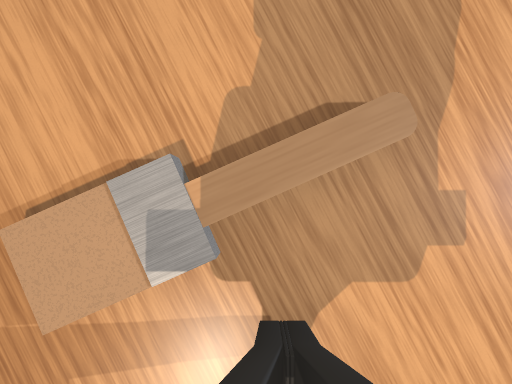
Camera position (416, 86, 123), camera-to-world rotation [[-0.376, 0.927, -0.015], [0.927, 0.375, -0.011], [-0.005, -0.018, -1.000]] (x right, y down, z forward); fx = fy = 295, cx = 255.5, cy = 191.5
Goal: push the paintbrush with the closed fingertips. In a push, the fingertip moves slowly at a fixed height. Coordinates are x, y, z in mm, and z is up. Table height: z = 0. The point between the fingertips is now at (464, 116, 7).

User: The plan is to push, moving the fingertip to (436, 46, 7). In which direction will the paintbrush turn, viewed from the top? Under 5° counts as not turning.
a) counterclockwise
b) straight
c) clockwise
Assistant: c

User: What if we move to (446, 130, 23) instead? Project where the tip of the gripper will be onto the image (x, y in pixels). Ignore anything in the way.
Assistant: (345, 330)
